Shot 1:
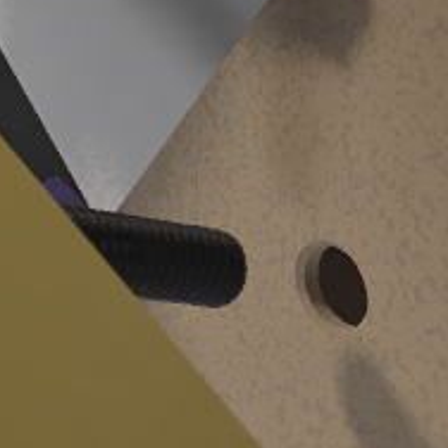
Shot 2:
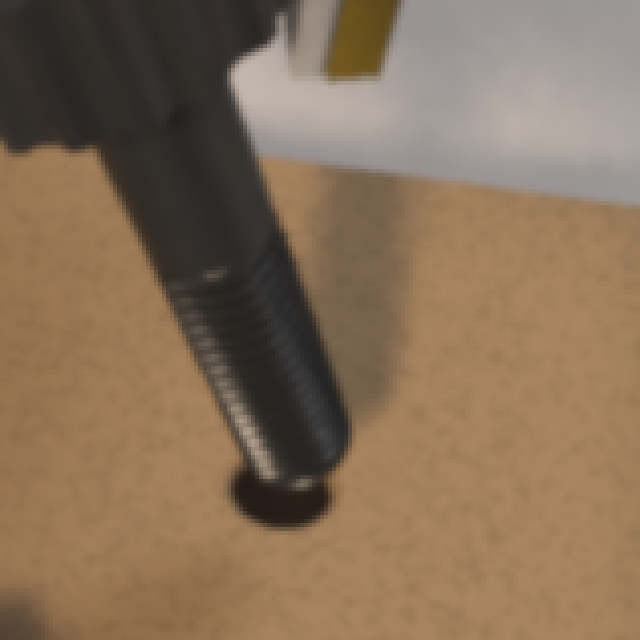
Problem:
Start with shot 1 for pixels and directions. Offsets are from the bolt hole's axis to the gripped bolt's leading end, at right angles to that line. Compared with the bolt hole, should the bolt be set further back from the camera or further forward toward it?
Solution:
Further forward

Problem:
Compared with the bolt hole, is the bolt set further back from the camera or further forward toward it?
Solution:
Further back

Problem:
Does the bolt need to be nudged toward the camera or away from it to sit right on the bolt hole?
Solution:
Toward it

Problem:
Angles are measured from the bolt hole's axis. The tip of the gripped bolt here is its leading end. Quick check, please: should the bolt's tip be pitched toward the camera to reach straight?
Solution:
Yes

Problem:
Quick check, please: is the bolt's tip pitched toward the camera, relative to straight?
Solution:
No

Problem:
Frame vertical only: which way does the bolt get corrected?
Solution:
Toward the bottom

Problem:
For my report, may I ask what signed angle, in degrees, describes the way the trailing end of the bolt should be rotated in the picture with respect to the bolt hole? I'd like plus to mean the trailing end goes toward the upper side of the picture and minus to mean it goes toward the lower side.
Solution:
-12°

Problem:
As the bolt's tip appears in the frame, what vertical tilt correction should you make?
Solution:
Tip tilted up
